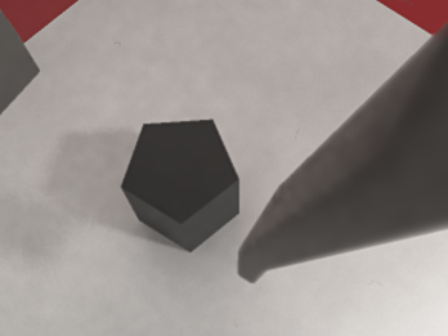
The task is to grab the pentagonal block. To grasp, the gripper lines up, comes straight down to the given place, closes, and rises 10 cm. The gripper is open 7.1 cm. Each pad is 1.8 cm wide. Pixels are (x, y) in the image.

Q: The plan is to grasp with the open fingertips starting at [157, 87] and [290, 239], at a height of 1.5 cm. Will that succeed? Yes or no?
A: Yes
